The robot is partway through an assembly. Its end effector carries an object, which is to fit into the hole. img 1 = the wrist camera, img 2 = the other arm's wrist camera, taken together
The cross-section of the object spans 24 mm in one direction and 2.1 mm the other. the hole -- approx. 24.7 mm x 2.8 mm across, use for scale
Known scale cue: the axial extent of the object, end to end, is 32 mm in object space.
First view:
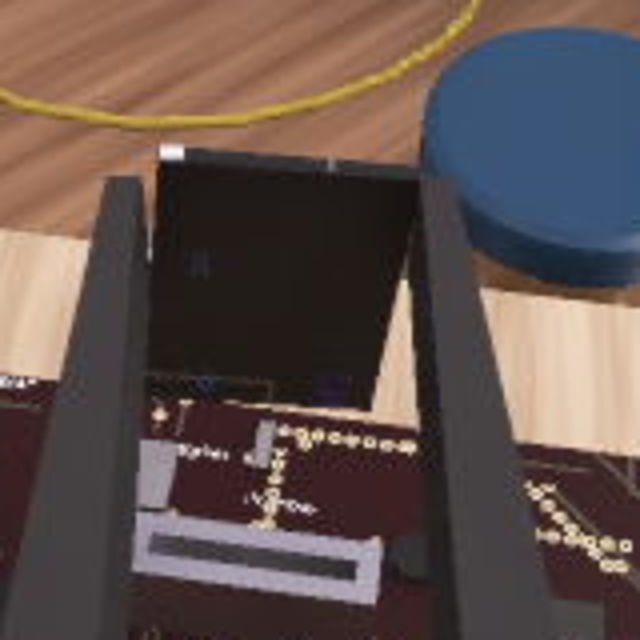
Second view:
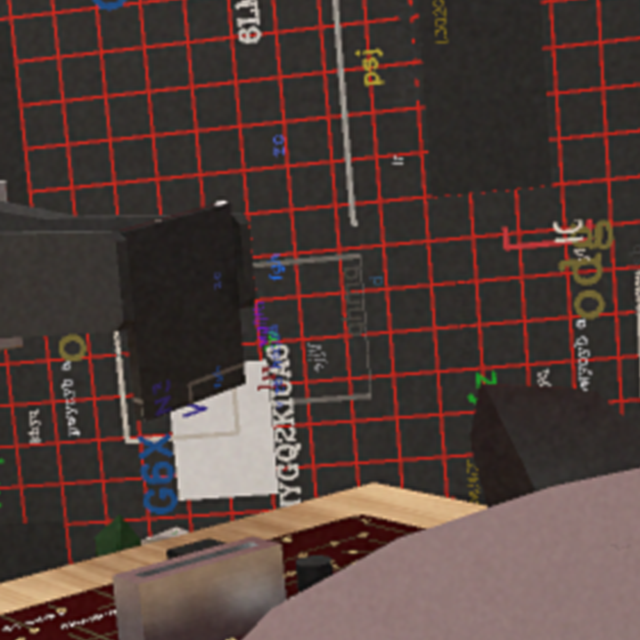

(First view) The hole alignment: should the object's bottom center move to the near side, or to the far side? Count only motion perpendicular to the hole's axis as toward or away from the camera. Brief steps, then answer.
The first view: bottom at (256, 398), hole at (252, 556)
The second view: bottom at (192, 402), hole at (197, 559)
Let g be the gap along the axis, d the offset away from the first view's camera, and s the offset to the right in the first view
s ≈ 0.1 mm
In the first view it looks 16.4 mm out along the axis: 0.51 g + 0.86 d = 16.4
In the second view it looks 26.2 mm out along the axis: 0.96 g - 0.2 d - 0.18 s = 26.2
Solving: g = 27.8 mm, d = 2.6 mm
So: Near side
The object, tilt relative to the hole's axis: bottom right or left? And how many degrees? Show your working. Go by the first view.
Bottom at (256, 398)
30 mm back along its center line: (288, 178)
If it were straight, that would be at (261, 197)
The difference has a component of 27.1 px right
At about 11.04 px/mm, that's 27.1 / 11.04 = 2.5 mm
Its top leans asin(2.5 / 30) = 5° that way, so its bottom points left
So: Left, 5°
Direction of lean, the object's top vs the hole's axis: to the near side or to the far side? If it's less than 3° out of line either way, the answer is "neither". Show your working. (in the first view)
If it were straight, the object would be seen about 37° from end-on
It's seen about 42° from end-on
Its top leans 42 - 37 = 5° to the far side, so its bottom points to the near side
So: Far side
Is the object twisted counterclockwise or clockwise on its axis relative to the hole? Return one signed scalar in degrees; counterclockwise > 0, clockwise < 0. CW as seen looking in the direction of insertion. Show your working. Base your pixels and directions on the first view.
Across its bottom, its midline runs from (142, 390) to (370, 405)
Matched to the hole, that would run from (144, 378) to (369, 417)
So it's rolled about 8° counterclockwise
So: 8
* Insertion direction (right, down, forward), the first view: [-0.02, 0.66, 0.75]
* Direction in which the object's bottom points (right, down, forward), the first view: [-0.11, 0.72, 0.68]
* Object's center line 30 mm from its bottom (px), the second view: (175, 227)
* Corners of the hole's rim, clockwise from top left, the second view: (133, 574), (249, 542), (259, 544), (143, 577)
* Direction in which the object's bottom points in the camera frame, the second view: [0.11, 0.96, 0.26]
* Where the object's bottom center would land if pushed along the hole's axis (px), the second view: (207, 561)
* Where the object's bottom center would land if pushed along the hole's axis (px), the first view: (253, 538)
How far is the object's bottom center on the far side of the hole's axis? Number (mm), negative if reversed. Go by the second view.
-2.0
